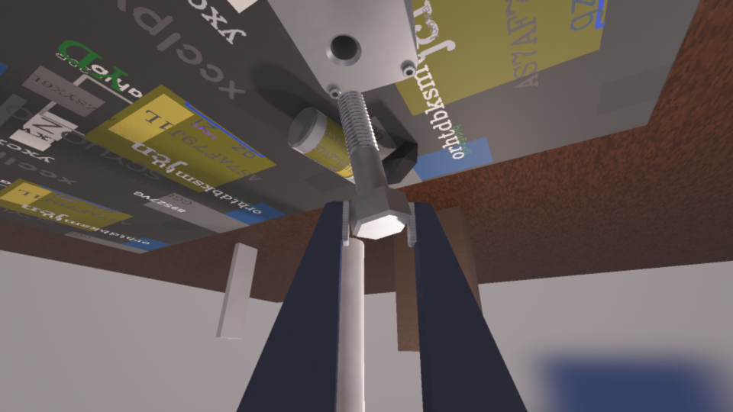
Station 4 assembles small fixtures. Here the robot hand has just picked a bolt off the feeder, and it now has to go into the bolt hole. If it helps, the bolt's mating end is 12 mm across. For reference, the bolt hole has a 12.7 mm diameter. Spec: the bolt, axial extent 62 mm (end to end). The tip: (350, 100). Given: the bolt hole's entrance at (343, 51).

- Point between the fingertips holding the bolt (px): (378, 204)
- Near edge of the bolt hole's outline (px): (344, 38)
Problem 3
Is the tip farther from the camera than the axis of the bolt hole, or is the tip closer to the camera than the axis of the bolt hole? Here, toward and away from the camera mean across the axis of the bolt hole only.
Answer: Farther
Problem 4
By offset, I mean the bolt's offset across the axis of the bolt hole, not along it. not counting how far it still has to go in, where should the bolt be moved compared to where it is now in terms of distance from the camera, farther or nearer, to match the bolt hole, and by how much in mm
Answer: nearer, 2.8 mm
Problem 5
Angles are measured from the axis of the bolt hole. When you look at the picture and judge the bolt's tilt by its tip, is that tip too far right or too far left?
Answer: The tip is too far left.
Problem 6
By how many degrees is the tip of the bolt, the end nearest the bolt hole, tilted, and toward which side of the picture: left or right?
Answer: 12° to the left
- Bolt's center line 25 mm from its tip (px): (361, 144)
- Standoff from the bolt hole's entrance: 0.0281 m
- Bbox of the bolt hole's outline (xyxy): [330, 38, 357, 62]
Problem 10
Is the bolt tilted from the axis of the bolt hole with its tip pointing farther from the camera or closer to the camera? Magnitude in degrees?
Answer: 3° farther
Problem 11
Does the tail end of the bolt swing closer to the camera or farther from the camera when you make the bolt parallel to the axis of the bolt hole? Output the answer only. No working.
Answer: Farther
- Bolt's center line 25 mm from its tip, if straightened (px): (348, 146)
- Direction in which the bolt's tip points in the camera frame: [-0.20, -0.87, 0.46]
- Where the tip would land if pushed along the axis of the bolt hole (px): (352, 57)
